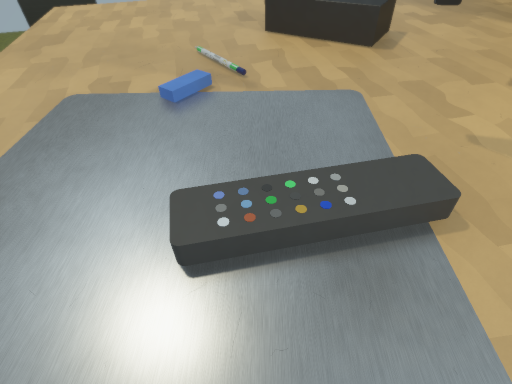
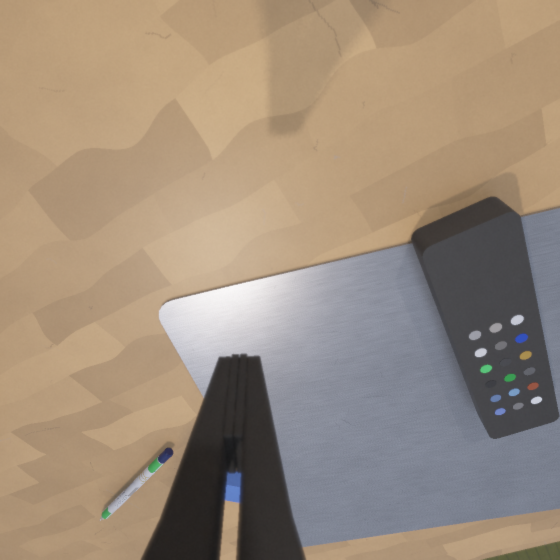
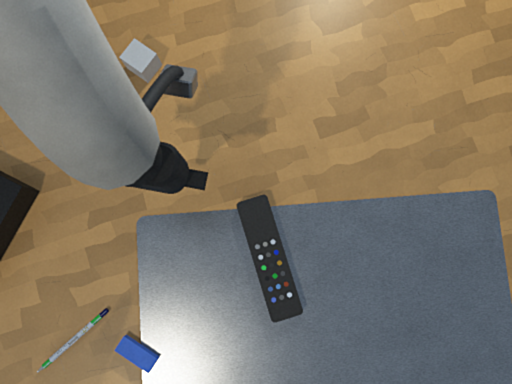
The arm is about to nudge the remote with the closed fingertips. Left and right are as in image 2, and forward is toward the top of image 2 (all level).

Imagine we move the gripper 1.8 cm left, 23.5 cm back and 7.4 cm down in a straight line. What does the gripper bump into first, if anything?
Nothing
